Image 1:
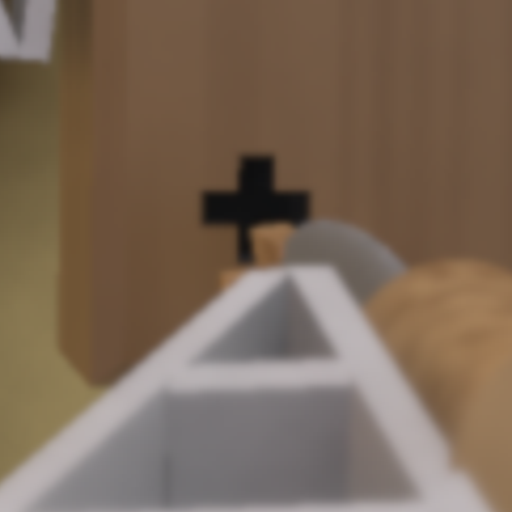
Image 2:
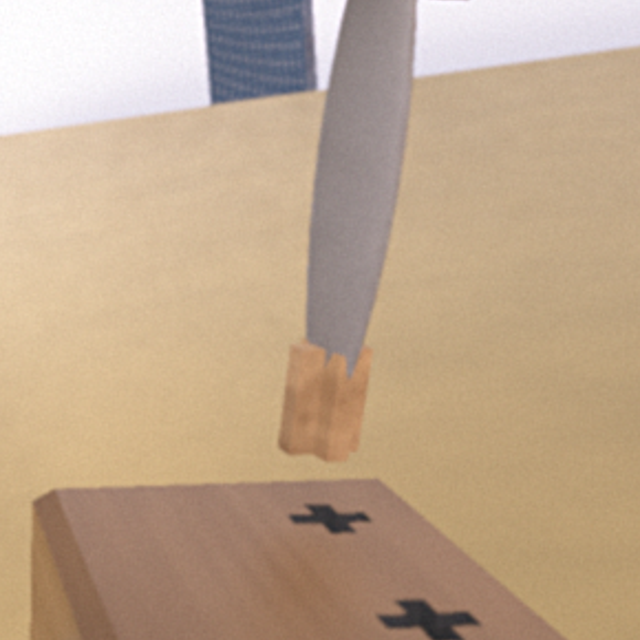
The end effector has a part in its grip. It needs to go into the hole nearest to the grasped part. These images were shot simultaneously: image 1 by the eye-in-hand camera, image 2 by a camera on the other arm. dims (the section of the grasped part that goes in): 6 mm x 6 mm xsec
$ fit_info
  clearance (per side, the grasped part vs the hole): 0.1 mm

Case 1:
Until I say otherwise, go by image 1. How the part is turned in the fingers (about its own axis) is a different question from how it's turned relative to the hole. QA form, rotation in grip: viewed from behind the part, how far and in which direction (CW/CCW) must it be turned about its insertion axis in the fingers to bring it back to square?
6.6° CW
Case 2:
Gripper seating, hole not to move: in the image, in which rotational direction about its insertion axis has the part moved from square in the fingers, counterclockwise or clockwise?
Counterclockwise
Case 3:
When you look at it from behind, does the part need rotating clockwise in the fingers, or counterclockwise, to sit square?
clockwise
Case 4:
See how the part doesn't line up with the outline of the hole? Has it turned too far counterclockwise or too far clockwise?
counterclockwise
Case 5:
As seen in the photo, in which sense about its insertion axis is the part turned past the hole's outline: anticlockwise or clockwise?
anticlockwise
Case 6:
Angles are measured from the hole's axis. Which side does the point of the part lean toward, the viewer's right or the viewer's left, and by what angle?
The viewer's right, 2.2°
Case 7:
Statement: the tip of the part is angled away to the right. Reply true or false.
true
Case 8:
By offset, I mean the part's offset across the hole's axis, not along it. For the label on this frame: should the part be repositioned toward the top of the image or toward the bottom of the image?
Top
